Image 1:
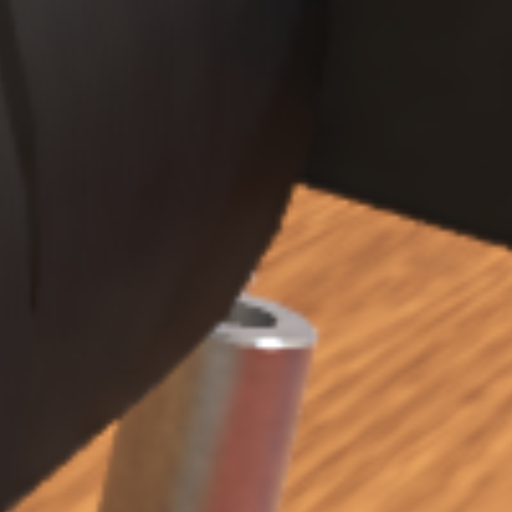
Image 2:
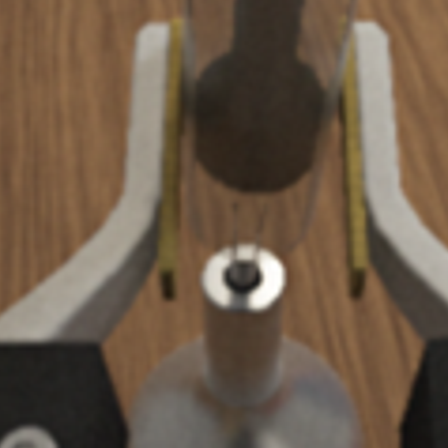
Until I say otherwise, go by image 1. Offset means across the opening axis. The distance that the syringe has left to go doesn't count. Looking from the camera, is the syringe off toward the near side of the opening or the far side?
Near side

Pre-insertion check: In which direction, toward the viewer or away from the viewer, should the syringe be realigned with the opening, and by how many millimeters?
Away from the viewer, 1.0 mm

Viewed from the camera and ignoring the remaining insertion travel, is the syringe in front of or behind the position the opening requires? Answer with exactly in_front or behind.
in_front

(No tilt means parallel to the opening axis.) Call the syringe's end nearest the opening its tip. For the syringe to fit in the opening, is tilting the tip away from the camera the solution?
No
